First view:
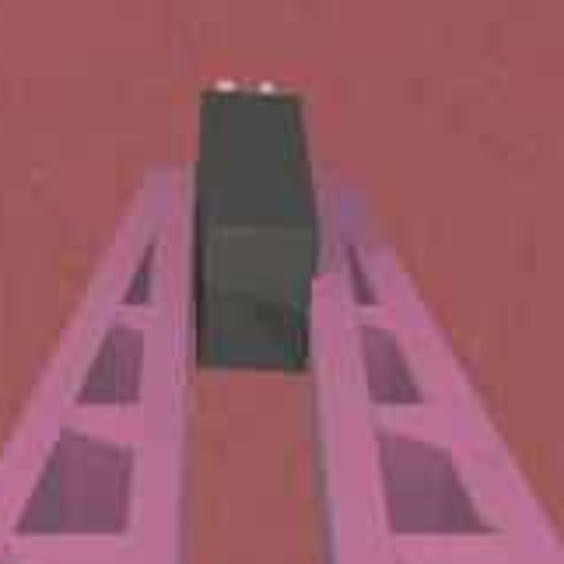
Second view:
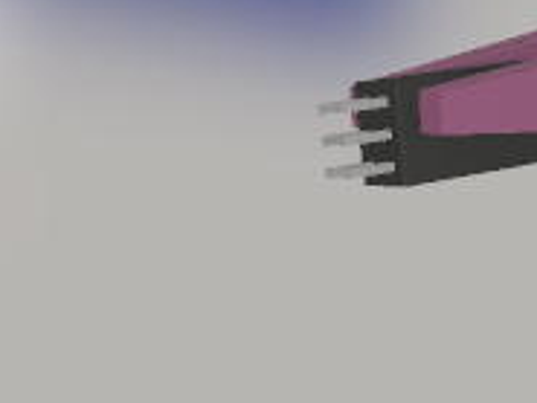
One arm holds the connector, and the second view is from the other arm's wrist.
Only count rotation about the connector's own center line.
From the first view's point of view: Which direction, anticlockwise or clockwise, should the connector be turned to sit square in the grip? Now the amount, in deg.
anticlockwise, 4.2°

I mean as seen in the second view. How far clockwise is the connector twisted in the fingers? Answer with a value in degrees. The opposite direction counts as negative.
-4.2

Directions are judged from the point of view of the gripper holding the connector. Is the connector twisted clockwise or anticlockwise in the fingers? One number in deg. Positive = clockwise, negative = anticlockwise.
4.2

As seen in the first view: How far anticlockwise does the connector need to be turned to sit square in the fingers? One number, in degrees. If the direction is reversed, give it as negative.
4.2
